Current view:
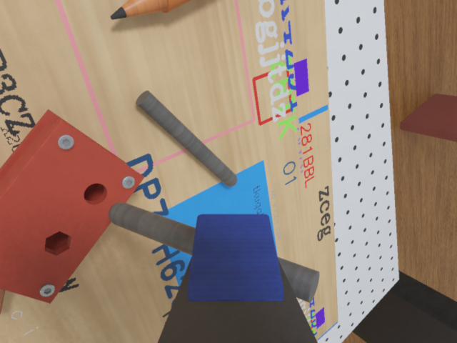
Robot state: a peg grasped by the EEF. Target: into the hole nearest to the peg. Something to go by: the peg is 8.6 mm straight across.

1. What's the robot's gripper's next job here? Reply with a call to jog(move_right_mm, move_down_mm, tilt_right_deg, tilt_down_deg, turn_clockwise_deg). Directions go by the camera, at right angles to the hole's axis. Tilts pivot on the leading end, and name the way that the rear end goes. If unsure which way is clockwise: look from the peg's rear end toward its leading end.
jog(-1.5, -1.3, -24, -2, 0)
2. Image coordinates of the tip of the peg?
(112, 210)
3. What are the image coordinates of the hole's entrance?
(95, 194)
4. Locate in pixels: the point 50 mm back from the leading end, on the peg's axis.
(228, 254)
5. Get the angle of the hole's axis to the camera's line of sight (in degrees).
26°
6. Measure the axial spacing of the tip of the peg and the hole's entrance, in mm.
15.7 mm
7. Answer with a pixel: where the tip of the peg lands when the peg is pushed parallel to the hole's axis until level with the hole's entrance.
(99, 196)
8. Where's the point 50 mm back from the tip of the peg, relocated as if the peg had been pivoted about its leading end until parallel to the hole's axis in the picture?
(175, 283)
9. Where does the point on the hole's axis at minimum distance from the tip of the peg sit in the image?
(108, 208)
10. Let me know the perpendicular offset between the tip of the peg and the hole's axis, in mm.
2.0 mm
